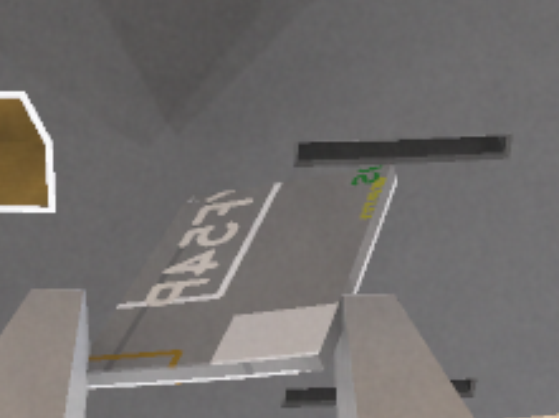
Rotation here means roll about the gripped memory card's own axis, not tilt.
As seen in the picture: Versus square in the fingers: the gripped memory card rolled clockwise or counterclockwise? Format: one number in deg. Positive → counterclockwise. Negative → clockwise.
22
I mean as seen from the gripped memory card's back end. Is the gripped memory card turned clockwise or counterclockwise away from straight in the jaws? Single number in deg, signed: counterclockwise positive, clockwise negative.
22
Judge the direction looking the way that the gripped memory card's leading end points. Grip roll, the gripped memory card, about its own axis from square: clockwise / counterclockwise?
counterclockwise
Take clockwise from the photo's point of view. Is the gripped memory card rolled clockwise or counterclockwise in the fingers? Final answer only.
counterclockwise
